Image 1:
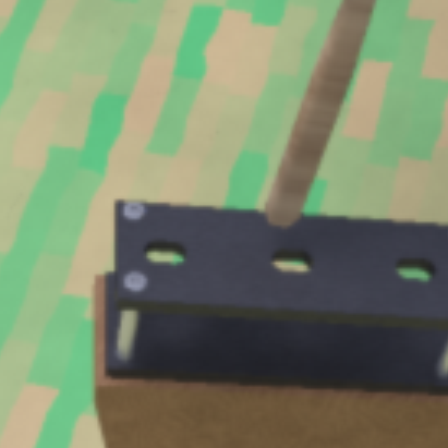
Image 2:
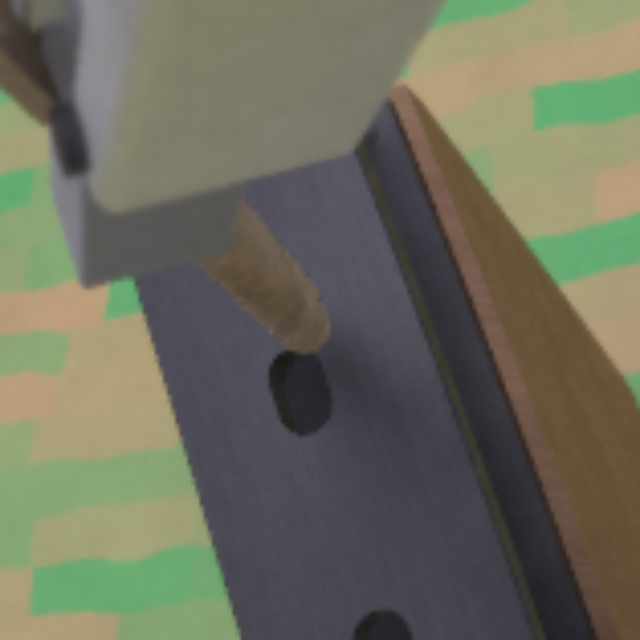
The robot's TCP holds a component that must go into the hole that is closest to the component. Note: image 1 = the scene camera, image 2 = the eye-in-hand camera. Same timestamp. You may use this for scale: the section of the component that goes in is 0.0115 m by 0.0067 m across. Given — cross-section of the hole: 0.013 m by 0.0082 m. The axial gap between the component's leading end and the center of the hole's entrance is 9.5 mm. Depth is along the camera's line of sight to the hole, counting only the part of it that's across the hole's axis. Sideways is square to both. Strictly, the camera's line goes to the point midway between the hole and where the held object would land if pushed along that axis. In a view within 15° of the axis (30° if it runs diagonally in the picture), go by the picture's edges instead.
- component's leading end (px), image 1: (278, 221)
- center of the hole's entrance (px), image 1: (292, 260)
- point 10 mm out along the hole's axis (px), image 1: (298, 238)
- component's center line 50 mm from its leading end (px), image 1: (327, 87)
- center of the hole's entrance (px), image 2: (300, 390)
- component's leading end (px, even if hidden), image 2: (303, 318)
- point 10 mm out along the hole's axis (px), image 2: (271, 375)
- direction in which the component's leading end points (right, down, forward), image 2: [0.34, 0.31, 0.89]
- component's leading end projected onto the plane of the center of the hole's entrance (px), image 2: (329, 335)
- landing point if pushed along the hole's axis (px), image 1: (273, 242)
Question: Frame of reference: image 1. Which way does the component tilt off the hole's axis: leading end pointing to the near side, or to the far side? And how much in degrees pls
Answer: near side, 11°
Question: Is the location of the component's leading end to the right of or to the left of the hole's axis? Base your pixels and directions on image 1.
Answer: left
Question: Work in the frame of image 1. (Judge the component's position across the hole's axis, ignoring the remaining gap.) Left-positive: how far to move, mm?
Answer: -7 mm
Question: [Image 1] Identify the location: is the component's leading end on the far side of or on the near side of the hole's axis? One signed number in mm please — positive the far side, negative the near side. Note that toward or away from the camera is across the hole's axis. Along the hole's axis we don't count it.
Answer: 5
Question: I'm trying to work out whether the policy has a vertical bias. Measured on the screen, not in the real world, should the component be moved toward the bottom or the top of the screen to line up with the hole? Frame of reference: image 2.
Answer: Bottom
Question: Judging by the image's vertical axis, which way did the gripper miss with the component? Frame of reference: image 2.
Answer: Up
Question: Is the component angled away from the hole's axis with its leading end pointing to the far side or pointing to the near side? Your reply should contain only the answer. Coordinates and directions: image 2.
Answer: far side
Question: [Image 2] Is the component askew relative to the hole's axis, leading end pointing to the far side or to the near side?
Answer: far side
